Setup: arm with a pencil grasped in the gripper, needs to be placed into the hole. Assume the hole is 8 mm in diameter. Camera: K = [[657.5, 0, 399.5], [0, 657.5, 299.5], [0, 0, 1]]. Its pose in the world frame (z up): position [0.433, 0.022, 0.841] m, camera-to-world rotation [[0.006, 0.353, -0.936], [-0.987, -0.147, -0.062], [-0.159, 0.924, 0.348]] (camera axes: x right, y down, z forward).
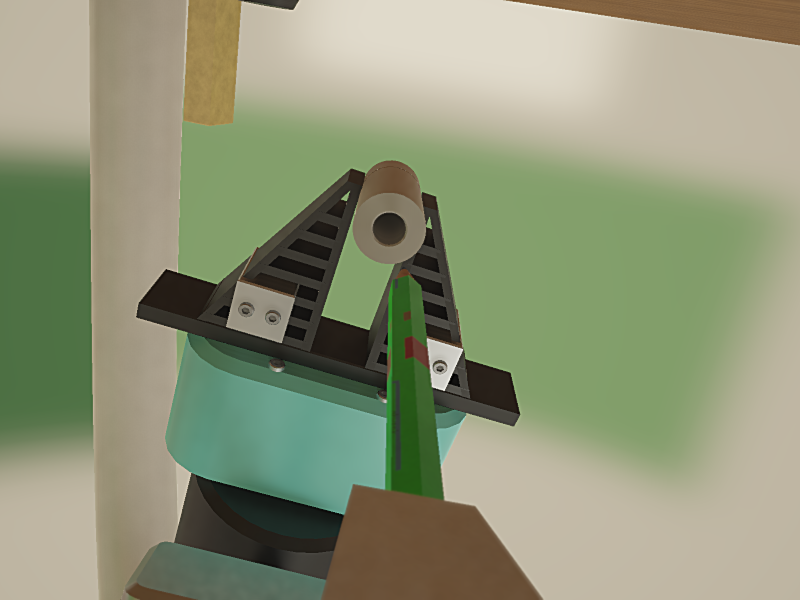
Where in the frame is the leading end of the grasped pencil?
[403, 268]
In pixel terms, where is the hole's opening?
[389, 229]
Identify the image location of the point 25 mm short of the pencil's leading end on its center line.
[405, 308]
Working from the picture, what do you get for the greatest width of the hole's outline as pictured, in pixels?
33
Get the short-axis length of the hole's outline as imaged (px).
32
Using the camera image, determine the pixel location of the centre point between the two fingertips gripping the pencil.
[399, 546]
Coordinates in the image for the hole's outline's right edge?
[405, 229]
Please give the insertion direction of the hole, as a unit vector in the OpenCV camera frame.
[0.00, -0.37, 0.93]
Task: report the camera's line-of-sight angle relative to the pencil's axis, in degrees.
19
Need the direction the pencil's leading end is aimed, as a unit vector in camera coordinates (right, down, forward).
[-0.01, -0.37, 0.93]
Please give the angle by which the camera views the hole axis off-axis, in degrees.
15
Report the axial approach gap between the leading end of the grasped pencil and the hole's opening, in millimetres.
6.4
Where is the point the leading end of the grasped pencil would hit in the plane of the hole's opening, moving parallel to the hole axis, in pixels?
[403, 259]
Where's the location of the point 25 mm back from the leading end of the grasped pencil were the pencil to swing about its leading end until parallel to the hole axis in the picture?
[404, 308]
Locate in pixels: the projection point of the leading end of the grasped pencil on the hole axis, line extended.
[388, 236]
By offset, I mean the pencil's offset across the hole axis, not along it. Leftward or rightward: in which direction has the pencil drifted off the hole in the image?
Rightward
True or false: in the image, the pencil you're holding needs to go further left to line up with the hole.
True
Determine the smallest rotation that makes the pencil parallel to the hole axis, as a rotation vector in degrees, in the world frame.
[0, 0, 0]
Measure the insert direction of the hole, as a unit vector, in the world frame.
[-1.00, 0.00, -0.01]
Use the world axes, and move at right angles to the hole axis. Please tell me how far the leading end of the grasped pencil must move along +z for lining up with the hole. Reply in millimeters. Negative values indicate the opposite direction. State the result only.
-7.0
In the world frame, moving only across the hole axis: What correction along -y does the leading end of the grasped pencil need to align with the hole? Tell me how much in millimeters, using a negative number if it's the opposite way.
-4.6
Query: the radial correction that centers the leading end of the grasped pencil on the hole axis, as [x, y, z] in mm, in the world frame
[0.1, 4.6, -7.0]
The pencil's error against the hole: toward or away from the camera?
Away
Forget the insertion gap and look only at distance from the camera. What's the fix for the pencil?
Move it toward the camera.
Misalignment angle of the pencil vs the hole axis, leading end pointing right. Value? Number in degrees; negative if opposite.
0
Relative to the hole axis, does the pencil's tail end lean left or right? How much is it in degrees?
0°
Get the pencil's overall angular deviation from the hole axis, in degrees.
0
